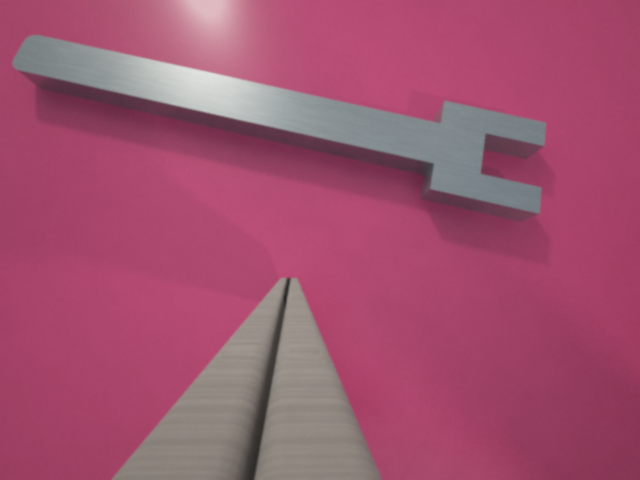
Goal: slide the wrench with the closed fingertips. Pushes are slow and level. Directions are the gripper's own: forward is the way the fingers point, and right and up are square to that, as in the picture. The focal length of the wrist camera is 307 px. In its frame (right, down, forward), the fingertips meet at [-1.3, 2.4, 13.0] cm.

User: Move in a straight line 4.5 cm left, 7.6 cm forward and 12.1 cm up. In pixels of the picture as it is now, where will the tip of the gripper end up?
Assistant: [211, 22]

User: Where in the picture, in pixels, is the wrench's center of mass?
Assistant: [298, 120]

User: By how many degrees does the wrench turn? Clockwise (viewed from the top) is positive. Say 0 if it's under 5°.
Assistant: 24
